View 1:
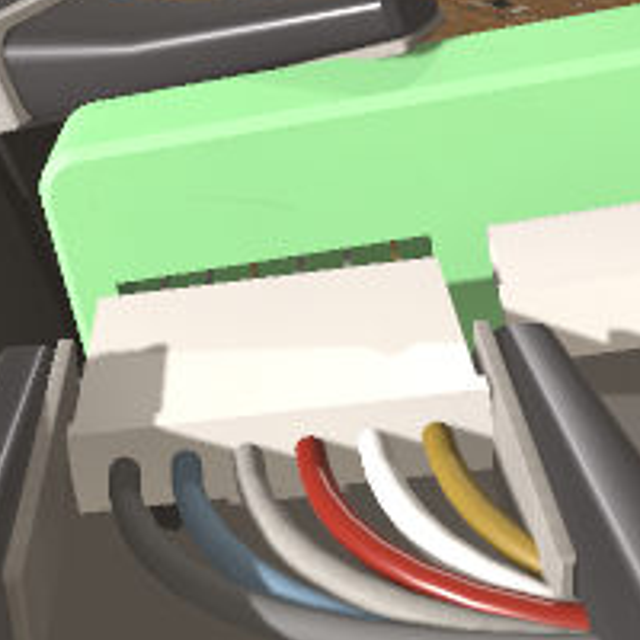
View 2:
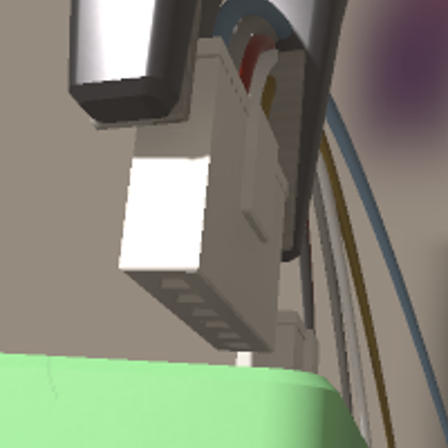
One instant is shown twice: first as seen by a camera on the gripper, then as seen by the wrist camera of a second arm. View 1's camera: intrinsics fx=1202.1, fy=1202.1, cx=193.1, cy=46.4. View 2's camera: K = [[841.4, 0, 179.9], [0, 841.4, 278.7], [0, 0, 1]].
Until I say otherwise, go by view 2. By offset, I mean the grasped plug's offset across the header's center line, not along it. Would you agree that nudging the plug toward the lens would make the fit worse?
No

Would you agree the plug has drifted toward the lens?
No

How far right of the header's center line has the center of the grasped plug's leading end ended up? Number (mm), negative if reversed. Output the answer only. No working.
-3.0

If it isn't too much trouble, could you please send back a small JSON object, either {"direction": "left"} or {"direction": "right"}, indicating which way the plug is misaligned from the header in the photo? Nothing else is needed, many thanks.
{"direction": "left"}

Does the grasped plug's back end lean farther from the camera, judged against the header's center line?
Yes

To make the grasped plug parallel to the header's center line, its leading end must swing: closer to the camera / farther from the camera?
Farther

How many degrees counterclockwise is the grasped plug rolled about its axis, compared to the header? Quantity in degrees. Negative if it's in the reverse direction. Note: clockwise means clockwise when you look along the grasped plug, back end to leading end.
-4

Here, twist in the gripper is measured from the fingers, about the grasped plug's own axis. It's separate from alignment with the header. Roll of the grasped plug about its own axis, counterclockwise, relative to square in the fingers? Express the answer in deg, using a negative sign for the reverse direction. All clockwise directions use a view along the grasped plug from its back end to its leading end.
+5
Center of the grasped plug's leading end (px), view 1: [270, 308]
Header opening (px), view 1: [276, 290]
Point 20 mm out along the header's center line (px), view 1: [274, 387]
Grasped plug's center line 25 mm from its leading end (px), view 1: [278, 446]
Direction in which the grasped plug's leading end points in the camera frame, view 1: [0.03, -0.32, 0.95]
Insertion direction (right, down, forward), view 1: [0.08, -0.33, 0.94]
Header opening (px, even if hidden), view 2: [228, 393]
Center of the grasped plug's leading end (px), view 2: [208, 318]
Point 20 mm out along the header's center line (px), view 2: [240, 232]
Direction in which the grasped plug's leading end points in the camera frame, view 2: [-0.10, 0.96, -0.27]
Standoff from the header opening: 9.0 mm
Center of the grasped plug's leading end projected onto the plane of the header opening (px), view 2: [202, 392]
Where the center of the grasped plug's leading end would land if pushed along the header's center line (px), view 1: [272, 269]

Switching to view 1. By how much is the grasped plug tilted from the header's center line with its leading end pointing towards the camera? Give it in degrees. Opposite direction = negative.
-1

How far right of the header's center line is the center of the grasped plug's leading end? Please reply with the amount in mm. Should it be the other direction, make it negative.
-0.7

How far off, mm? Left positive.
0.7 mm

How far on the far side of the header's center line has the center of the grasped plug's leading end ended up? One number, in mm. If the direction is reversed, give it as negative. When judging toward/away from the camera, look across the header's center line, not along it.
-3.0

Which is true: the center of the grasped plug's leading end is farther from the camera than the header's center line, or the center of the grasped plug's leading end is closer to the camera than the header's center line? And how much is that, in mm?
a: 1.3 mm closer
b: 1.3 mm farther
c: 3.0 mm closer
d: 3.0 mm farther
c
